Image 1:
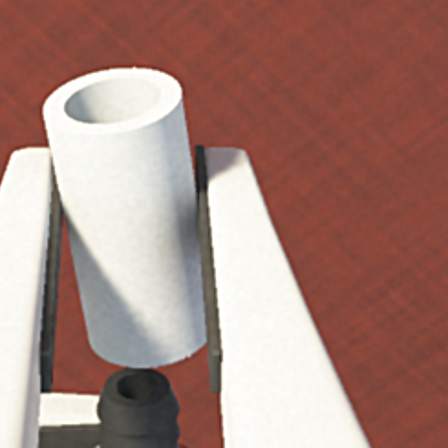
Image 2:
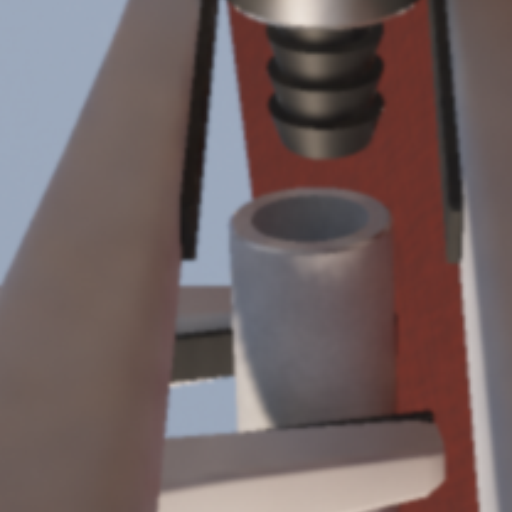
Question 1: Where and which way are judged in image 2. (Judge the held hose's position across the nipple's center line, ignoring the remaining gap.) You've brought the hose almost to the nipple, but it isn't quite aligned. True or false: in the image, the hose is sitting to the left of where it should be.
True
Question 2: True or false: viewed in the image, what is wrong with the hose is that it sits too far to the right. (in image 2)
False
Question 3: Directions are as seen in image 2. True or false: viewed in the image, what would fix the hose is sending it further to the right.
True
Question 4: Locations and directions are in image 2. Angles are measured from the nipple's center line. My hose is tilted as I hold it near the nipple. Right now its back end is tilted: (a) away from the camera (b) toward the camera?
b
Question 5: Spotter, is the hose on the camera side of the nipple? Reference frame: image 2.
No
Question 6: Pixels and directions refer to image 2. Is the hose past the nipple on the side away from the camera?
Yes
